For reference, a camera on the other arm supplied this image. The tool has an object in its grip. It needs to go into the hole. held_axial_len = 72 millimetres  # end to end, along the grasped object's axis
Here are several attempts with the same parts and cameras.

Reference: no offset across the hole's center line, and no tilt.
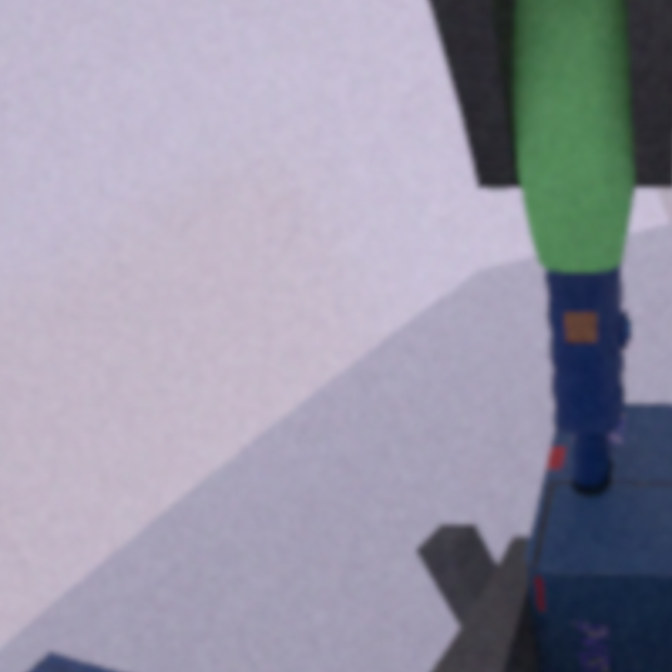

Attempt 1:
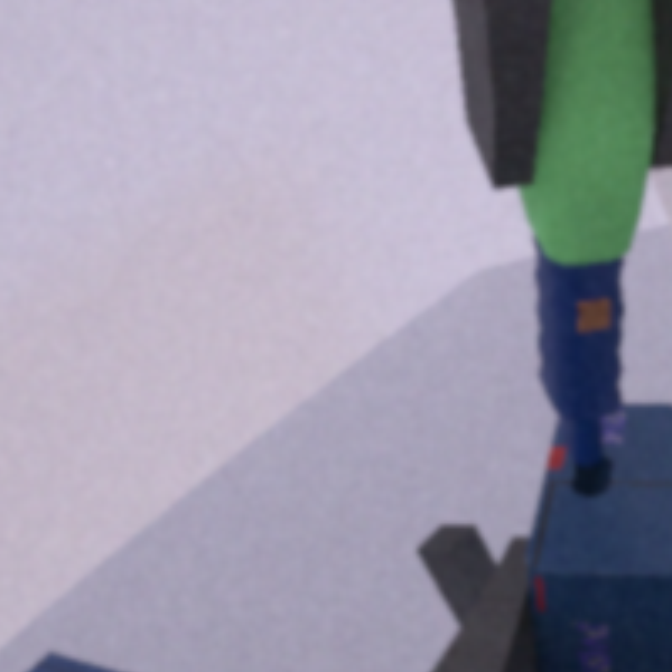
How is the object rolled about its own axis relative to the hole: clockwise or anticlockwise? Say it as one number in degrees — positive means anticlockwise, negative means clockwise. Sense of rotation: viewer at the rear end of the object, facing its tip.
22

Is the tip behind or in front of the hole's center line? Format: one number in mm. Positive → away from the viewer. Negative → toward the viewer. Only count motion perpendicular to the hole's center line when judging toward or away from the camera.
0.2

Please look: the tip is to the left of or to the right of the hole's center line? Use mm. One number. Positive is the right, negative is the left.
-1.5

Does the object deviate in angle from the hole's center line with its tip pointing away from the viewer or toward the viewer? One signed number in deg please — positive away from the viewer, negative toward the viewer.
6

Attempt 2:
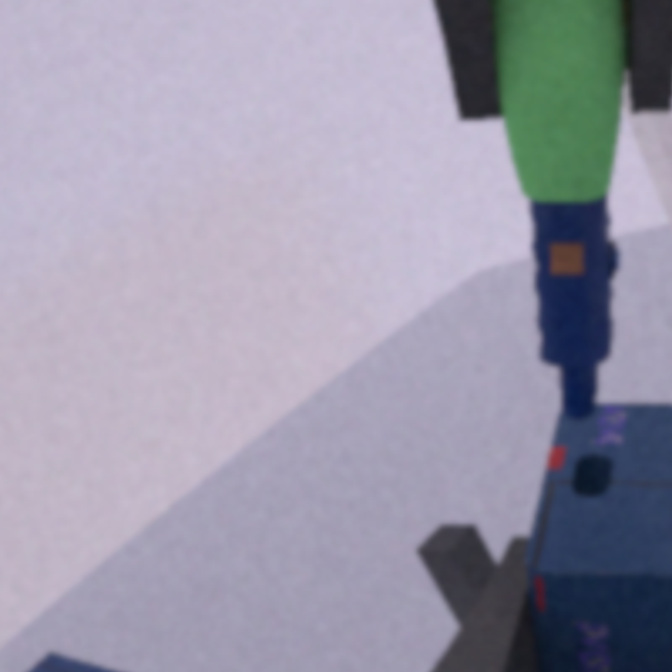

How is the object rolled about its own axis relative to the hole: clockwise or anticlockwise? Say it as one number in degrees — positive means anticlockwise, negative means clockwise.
1

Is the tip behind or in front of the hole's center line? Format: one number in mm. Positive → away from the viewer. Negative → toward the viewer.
1.7

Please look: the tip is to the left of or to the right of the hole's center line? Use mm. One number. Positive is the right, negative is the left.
-1.3

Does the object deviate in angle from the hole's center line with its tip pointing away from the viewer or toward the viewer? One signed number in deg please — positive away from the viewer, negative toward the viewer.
5

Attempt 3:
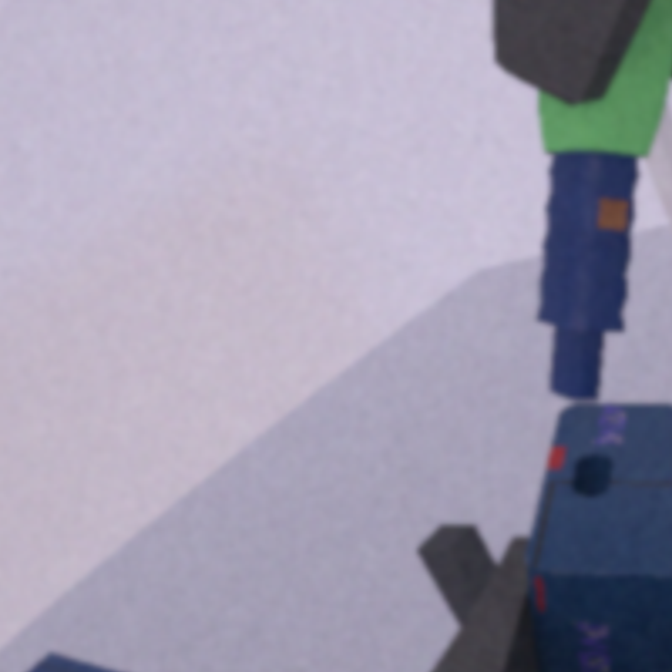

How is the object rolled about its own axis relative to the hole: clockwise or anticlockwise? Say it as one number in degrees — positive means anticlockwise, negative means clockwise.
31

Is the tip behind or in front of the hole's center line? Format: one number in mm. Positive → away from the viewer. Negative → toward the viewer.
1.2

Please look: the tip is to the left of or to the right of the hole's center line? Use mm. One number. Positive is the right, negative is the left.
-2.2

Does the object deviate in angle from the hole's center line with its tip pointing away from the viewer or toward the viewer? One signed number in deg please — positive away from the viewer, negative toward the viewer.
-21

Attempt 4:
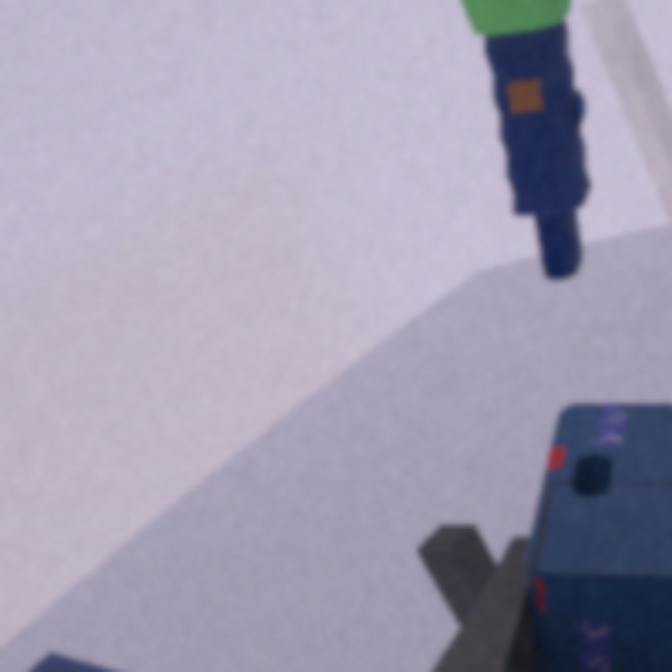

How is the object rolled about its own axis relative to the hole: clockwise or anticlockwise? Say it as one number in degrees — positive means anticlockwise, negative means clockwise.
-1

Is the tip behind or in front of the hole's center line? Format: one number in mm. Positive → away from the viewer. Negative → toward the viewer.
5.4

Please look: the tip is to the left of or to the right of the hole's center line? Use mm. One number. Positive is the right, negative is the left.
-2.7

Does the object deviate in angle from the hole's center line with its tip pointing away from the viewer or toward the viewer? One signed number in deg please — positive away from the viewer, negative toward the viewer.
-1

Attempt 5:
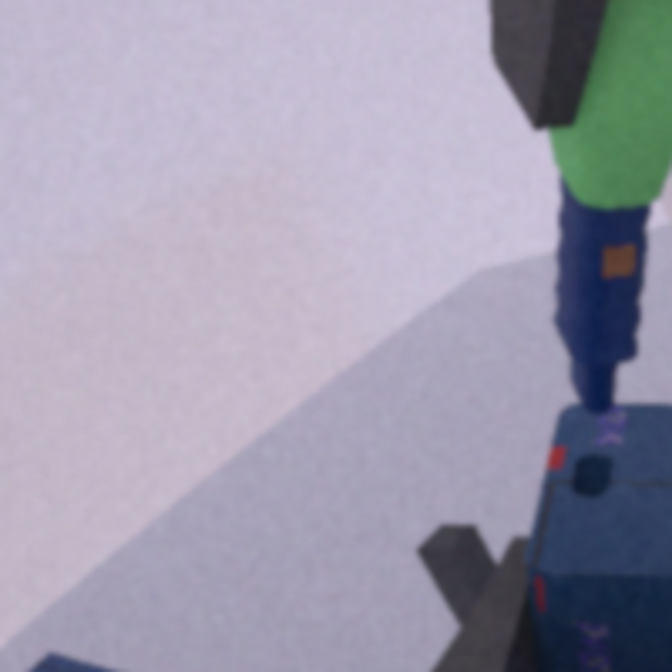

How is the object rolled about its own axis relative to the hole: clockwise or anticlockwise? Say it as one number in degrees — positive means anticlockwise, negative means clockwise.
22

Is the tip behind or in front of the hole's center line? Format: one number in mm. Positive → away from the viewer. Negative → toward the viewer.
2.2

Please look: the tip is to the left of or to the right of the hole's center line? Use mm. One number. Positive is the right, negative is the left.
0.3

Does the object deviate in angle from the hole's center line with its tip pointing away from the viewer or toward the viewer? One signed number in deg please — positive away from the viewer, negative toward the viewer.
9

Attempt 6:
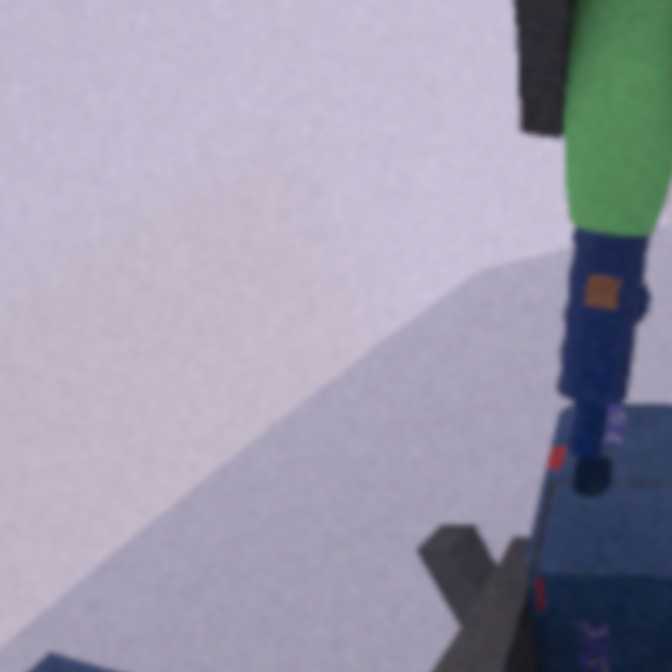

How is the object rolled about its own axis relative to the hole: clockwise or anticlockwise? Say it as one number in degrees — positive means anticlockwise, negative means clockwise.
-1

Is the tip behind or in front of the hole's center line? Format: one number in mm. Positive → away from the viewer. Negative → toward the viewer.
-2.7

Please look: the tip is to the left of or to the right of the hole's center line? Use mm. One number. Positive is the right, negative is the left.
-0.6

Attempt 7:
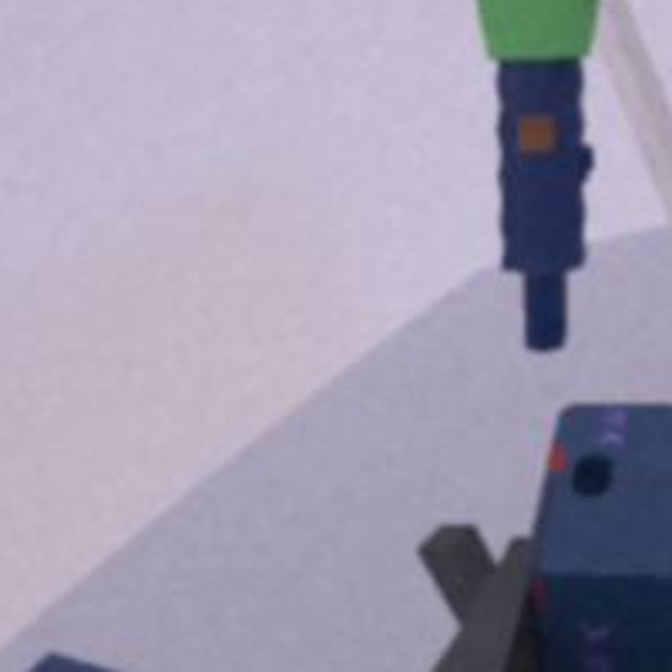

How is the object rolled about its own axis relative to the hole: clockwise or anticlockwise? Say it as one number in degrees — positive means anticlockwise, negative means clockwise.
2

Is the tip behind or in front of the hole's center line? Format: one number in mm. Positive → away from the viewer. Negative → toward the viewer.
-12.7

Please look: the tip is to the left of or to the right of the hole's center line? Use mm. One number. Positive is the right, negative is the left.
-5.0

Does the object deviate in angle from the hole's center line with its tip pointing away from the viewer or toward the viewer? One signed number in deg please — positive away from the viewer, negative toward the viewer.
-11
